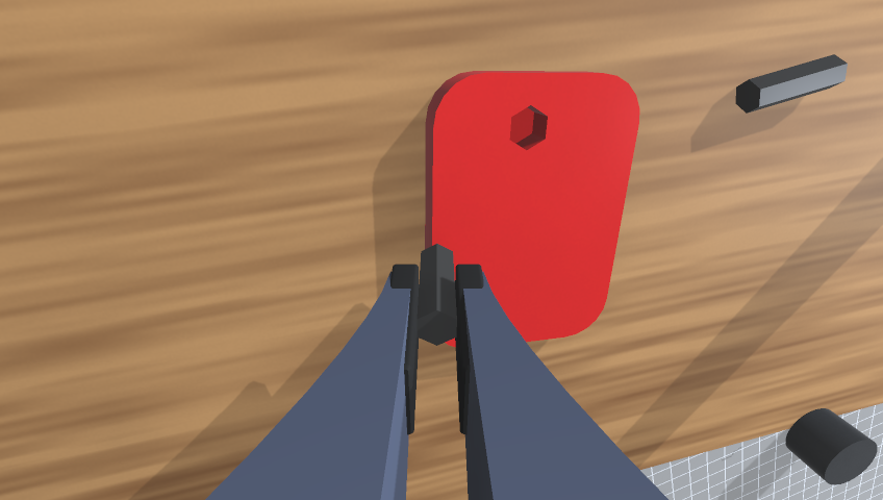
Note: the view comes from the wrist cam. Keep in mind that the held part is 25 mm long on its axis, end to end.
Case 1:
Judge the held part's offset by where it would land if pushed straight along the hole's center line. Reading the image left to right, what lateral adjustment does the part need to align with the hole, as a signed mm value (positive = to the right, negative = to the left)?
+22.0 mm

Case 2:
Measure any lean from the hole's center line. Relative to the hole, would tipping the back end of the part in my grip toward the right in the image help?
Yes

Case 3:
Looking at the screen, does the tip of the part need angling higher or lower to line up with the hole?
Lower

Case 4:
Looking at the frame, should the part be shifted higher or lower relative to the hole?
Higher

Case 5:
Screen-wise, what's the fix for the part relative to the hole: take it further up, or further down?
Take it further up on the screen.

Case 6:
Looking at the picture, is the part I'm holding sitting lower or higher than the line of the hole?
lower
